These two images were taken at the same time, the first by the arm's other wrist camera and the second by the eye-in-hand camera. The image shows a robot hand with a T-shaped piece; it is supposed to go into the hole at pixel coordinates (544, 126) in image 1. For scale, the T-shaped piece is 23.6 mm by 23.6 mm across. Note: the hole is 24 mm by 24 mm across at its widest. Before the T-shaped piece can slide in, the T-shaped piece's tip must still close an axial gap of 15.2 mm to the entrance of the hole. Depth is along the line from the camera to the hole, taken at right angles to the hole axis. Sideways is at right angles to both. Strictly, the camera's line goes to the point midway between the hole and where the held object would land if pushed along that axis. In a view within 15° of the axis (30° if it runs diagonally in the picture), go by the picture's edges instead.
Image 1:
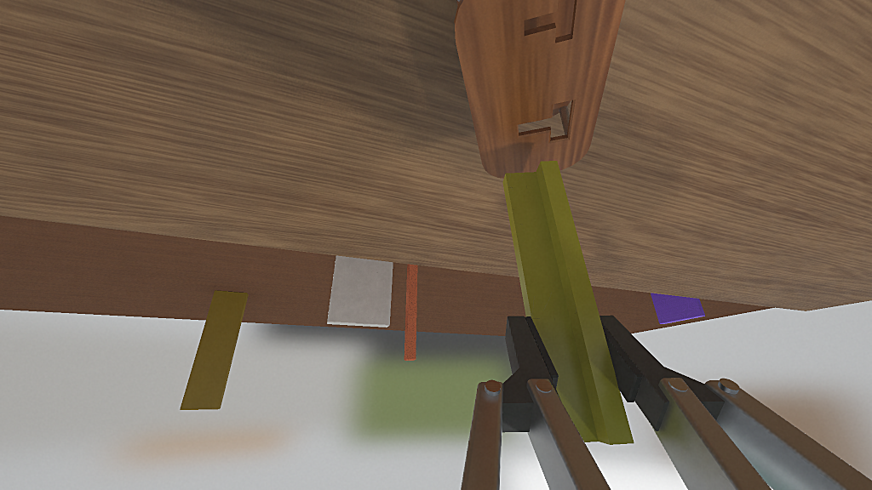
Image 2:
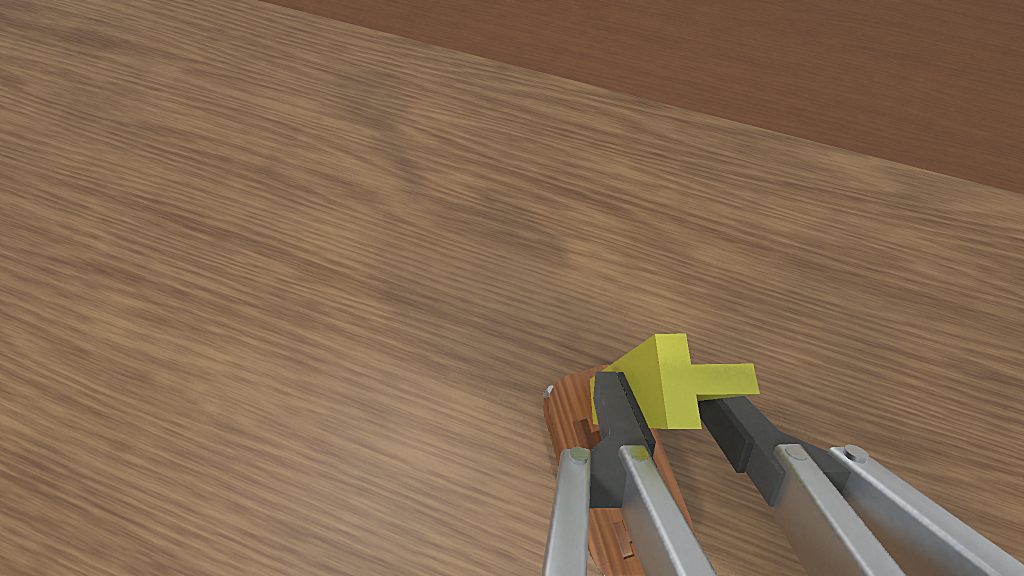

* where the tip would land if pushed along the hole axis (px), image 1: x=523, y=153

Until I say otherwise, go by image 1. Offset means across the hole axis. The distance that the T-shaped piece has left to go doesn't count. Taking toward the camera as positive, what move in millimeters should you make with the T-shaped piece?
15.8 mm

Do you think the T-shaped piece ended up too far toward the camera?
No
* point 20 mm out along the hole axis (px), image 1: x=550, y=159
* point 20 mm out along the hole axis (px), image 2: x=608, y=439
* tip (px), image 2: x=613, y=401
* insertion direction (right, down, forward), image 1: [-0.01, -0.91, 0.42]
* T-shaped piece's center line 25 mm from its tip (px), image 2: x=623, y=398

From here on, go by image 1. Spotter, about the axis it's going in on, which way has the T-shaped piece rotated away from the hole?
Clockwise

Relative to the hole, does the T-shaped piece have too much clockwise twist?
Yes.
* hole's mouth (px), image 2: x=600, y=437

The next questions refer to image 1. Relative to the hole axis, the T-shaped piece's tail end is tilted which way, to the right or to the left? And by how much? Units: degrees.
3 degrees right

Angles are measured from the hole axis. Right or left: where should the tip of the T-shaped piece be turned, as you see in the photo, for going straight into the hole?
right
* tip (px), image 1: x=526, y=176
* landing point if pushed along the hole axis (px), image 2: x=606, y=402

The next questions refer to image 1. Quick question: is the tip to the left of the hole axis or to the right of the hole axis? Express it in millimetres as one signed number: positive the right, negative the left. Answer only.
-12.1

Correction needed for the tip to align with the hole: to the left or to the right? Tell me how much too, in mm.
12.1 mm right
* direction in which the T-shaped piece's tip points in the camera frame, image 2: [0.05, 0.33, 0.94]

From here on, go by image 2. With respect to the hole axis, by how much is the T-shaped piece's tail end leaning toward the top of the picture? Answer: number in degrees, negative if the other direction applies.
-1

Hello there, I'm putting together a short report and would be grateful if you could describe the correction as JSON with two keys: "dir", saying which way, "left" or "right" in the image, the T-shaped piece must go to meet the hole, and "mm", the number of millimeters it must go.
{"dir": "left", "mm": 5.2}

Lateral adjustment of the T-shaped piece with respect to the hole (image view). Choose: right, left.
Left
